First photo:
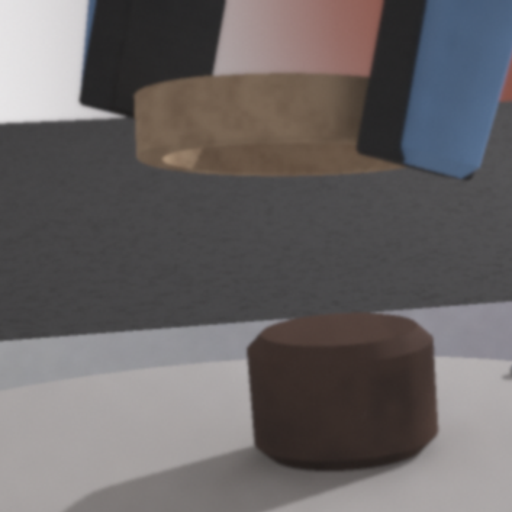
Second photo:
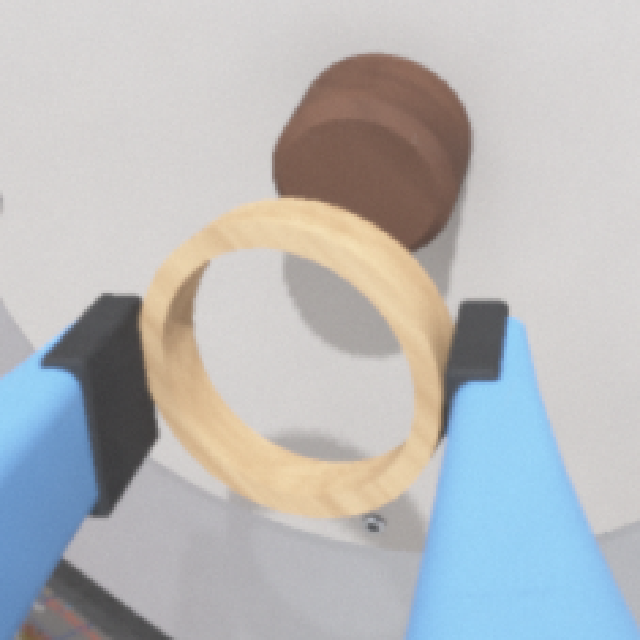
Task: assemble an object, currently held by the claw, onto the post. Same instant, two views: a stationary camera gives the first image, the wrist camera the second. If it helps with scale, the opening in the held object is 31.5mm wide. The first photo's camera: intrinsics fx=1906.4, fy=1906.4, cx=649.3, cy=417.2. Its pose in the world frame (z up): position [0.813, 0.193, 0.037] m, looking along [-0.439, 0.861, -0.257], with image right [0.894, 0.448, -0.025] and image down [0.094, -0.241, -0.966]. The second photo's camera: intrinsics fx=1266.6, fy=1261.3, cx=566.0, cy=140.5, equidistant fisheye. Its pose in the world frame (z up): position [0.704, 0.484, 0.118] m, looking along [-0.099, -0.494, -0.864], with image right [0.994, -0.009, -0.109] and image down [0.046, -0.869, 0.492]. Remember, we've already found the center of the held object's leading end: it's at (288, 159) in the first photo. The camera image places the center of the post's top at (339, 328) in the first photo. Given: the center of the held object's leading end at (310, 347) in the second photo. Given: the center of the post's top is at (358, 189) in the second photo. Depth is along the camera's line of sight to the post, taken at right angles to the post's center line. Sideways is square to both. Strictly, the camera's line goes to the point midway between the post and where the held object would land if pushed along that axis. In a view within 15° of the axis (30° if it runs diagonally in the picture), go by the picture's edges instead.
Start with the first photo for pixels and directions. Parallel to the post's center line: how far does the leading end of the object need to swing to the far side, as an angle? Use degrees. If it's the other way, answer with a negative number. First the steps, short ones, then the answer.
If it were straight, the object would be seen about 83° from end-on
It's seen about 97° from end-on
Its rear end leans 97 - 83 = 14° to the far side, so its leading end points to the near side
Answer: 14
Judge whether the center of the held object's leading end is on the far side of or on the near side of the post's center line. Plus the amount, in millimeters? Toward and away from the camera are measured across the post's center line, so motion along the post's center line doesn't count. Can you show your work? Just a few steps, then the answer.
The first photo: leading end at (288, 159), post at (339, 328)
The second photo: leading end at (310, 347), post at (358, 189)
Let g be the gap along the axis, d the offset away from the first photo's camera, and s the offset to the right in the first photo
s ≈ -5.0 mm
In the first photo it looks 22.1 mm out along the axis: 0.98 g + 0.21 d = 22.1
In the second photo it looks 2.7 mm across the axis (right is positive): -0.89 d + 0.45 s = 2.7
Solving: g = 23.7 mm, d = -5.6 mm
Answer: 5.6 mm to the near side
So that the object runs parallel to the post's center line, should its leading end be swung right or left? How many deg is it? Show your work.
Leading end at (288, 159)
10 mm back along its center line: (286, 81)
If it were straight, that would be at (283, 80)
The difference has a component of 2.9 px right
At about 7.94 px/mm, that's 2.9 / 7.94 = 0.4 mm
Its rear end leans asin(0.4 / 10) = 2° that way, so its leading end points left
Answer: 2 degrees right
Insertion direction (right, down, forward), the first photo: [0.02, 0.97, 0.26]
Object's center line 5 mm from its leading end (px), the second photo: (293, 366)
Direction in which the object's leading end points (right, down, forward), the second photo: [0.22, -0.29, 0.93]
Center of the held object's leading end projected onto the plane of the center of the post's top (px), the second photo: (359, 236)
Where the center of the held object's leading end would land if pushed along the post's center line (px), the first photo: (302, 339)
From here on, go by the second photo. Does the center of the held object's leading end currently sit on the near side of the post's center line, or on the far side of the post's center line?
Far side
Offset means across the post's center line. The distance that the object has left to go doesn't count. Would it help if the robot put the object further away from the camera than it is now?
No
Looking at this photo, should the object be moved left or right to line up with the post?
It should be moved left.
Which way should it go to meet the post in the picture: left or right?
Left
